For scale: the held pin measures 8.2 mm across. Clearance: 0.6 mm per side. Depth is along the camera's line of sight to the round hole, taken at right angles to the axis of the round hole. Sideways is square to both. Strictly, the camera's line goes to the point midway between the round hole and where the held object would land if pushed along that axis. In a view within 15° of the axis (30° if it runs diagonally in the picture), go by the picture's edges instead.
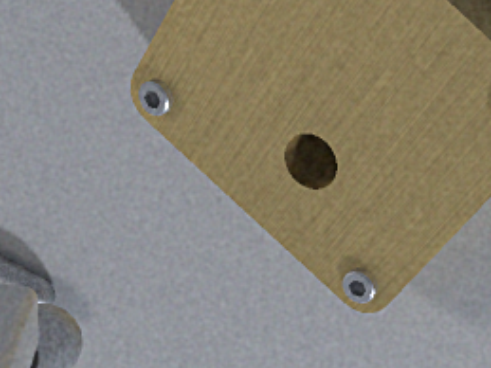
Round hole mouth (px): (310, 161)
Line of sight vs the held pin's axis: 52 degrees
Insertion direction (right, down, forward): [0.45, -0.51, 0.73]

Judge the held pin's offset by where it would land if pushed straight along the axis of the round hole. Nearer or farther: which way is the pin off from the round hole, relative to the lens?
Nearer

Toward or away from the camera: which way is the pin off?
Toward the camera
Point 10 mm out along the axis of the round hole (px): (280, 186)
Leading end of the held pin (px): (67, 324)
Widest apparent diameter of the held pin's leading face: 35 px
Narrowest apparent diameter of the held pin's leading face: 21 px
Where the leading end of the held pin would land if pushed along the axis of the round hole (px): (337, 114)

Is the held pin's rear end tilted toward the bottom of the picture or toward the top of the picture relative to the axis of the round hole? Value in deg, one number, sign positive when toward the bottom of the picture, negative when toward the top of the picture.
-2

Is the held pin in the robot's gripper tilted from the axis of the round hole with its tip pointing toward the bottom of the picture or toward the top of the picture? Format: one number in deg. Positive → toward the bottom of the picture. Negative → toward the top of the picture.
2
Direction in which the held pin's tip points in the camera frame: [0.50, -0.49, 0.72]

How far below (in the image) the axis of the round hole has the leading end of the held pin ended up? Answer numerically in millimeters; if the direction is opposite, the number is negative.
-3.1
